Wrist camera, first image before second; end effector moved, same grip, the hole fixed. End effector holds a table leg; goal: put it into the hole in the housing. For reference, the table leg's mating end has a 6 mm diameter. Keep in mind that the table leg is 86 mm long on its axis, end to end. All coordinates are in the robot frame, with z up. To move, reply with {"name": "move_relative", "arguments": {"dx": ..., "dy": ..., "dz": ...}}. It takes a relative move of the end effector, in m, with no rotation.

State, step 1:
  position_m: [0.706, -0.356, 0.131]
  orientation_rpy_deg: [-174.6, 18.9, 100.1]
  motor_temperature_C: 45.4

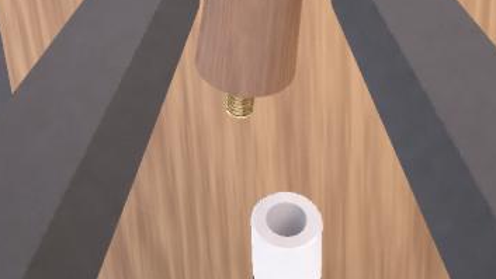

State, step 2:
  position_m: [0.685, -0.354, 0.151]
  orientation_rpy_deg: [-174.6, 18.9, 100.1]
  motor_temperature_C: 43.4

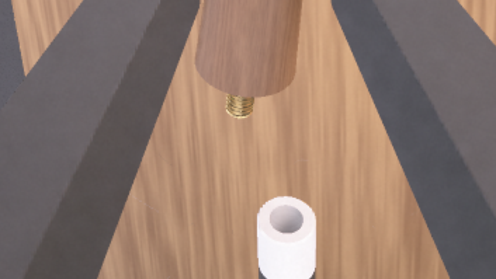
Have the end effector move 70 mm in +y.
{"name": "move_relative", "arguments": {"dx": 0.000, "dy": 0.070, "dz": 0.000}}

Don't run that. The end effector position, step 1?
[0.706, -0.356, 0.131]
